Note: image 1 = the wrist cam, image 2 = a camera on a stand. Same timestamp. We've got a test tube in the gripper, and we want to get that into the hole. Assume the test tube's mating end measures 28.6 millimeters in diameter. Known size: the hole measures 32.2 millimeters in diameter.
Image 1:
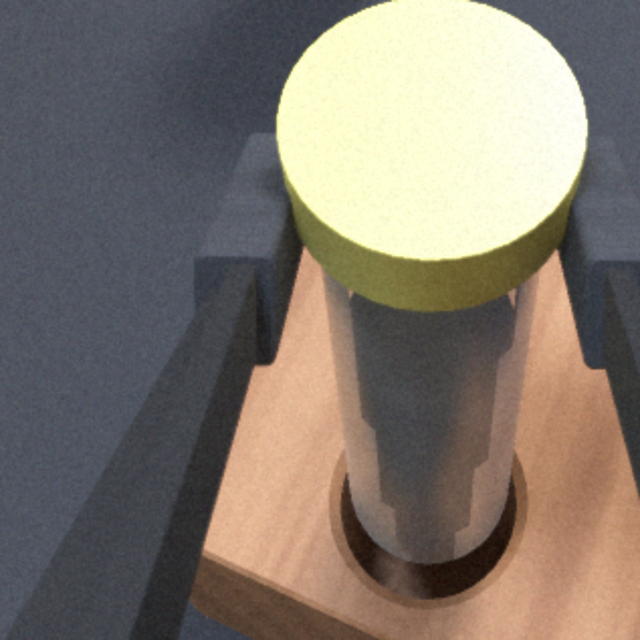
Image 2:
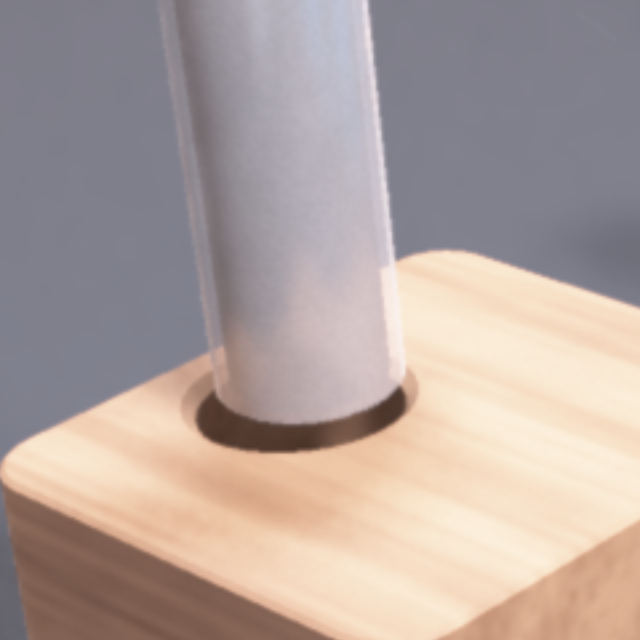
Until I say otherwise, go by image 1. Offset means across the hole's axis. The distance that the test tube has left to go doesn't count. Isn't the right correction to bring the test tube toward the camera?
Yes
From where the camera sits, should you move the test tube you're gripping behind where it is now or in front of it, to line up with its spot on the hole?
In front
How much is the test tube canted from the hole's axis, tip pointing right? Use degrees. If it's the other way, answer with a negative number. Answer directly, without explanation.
-2
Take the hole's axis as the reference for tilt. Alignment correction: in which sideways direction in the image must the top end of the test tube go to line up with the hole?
Left
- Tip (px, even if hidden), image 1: (428, 479)
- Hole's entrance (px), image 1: (428, 497)
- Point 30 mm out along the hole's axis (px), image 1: (421, 436)
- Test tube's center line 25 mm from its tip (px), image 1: (429, 427)
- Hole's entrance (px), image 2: (299, 396)
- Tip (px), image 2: (311, 382)
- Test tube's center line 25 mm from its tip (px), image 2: (291, 229)
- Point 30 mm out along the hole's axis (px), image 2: (278, 211)
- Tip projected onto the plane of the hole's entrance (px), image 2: (312, 399)
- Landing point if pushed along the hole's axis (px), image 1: (429, 484)
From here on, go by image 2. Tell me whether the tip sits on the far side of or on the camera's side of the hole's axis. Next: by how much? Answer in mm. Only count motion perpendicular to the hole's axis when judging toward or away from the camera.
1.3 mm to the camera's side
